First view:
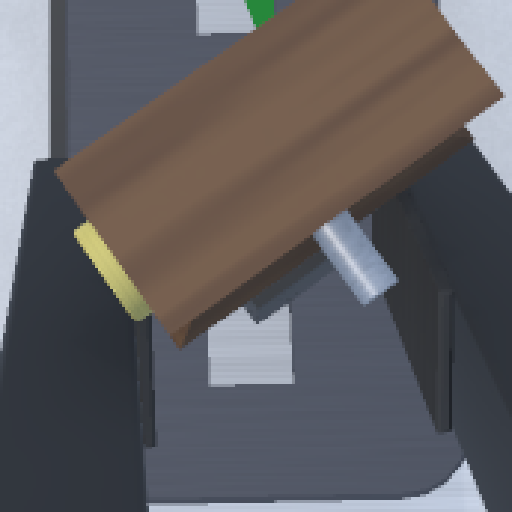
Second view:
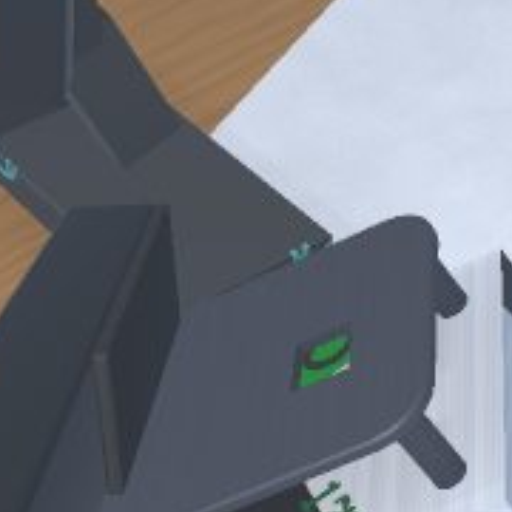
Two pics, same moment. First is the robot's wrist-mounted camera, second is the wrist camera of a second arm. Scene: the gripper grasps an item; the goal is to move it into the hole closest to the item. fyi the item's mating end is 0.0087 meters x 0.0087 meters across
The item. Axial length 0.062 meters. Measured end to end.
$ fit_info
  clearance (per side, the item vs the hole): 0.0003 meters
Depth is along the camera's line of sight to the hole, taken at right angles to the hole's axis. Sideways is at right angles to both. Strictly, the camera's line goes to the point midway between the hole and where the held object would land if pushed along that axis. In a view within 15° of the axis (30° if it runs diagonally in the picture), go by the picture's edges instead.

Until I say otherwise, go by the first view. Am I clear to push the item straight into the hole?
No. Tilt the item's back end 3° right and 9° up in the image, pivoting on its tip. Twist it 34° clockwise, as seen from its back end. Move the item 1.1 mm right and 1.6 mm up in the image. Then push it straight in.
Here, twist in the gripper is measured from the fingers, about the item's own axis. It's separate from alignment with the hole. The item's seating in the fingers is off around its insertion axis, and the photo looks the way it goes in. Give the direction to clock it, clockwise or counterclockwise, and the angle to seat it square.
clockwise, 32°
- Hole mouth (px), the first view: (250,342)
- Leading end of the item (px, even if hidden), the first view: (268,256)
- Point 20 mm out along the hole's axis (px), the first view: (262,300)
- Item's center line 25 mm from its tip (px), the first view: (271,219)
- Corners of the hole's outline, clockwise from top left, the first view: (207,302), (290,300), (294,383), (210,385)
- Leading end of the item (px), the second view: (140,135)
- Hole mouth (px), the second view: (321,356)
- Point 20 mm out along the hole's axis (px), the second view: (238,259)
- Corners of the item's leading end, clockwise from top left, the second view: (99,142), (153,103), (181,127), (126,168)
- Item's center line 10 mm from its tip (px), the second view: (100,75)
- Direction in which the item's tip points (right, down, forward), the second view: [0.35, 0.71, 0.61]
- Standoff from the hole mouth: 43.3 mm
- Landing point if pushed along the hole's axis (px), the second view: (331,357)
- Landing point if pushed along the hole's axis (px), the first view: (241,357)
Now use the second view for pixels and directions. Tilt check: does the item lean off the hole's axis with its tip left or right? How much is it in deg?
6° left
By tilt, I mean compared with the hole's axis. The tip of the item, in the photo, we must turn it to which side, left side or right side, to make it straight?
right
